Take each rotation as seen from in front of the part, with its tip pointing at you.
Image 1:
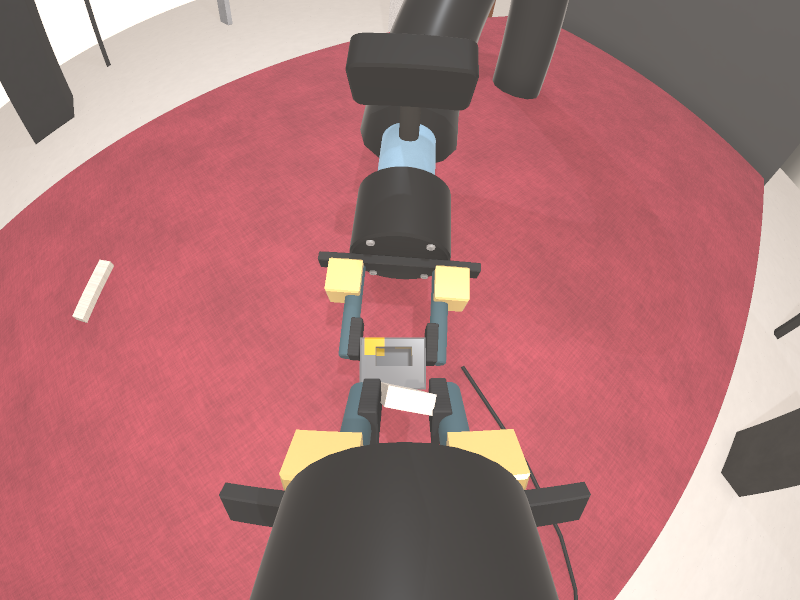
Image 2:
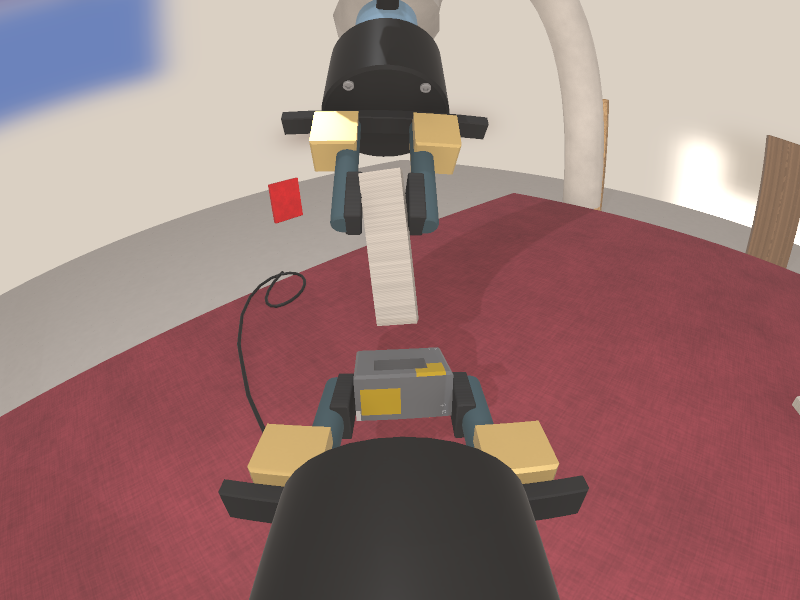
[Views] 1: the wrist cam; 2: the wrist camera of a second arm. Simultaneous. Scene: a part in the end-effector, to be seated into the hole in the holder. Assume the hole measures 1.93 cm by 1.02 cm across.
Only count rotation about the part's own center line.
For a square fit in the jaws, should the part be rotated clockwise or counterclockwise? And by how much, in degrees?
12° clockwise
